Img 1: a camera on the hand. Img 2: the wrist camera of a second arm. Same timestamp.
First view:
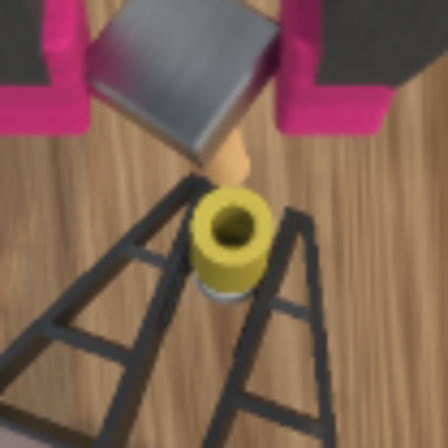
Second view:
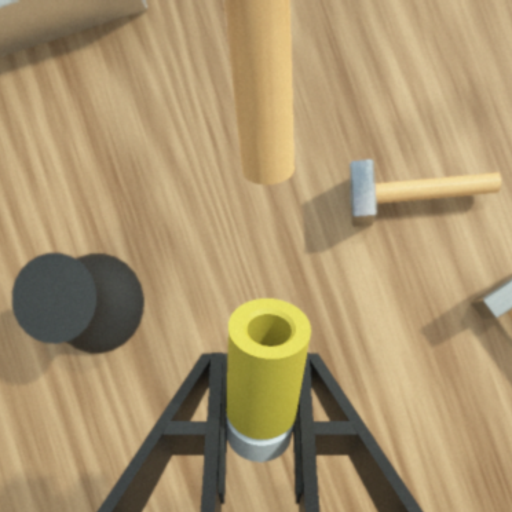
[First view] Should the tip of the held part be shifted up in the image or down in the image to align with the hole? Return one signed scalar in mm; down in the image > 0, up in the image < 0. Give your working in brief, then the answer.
Tip at (227, 166), hole at (232, 225)
Gap along the axis ≈ 20.0 mm
Pushed straight in, it lands at (223, 215)
Its miss has a component of 10.7 px up in the image
Scale that way ≈ 8.15 px/mm
Offset = 10.7 / 8.15 = 1.3 mm
Final answer: +1.3
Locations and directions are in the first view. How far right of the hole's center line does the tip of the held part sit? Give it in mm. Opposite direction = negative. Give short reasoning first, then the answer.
Tip at (227, 166), hole at (232, 225)
Gap along the axis ≈ 20.0 mm
Pushed straight in, it lands at (223, 215)
Its miss has a component of 9.3 px left
Scale that way ≈ 8.42 px/mm
Offset = 9.3 / 8.42 = 1.1 mm
Final answer: -1.1
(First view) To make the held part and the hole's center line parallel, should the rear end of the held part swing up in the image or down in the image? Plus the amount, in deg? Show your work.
Tip at (227, 166)
30 mm back along its center line: (187, 69)
If it were straight, that would be at (234, 66)
The difference has a component of 2.0 px down in the image
At about 10.74 px/mm, that's 2.0 / 10.74 = 0.2 mm
Its rear end leans asin(0.2 / 30) = 0° that way
Final answer: 0 degrees
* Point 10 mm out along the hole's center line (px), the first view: (235, 203)
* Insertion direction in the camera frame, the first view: [-0.02, 0.30, 0.95]
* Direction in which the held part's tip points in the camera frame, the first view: [0.12, 0.29, 0.95]
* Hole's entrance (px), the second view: (269, 327)
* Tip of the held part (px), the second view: (268, 169)
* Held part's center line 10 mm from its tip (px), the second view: (260, 56)
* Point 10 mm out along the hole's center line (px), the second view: (276, 260)
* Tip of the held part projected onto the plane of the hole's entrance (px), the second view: (256, 321)
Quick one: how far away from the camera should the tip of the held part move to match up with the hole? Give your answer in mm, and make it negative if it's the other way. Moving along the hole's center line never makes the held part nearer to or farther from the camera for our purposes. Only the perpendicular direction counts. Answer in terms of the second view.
-0.7
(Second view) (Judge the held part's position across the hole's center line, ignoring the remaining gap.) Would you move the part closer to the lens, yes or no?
Yes
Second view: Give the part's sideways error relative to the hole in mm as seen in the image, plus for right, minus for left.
-1.6 mm
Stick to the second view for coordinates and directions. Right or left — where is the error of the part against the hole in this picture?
Left
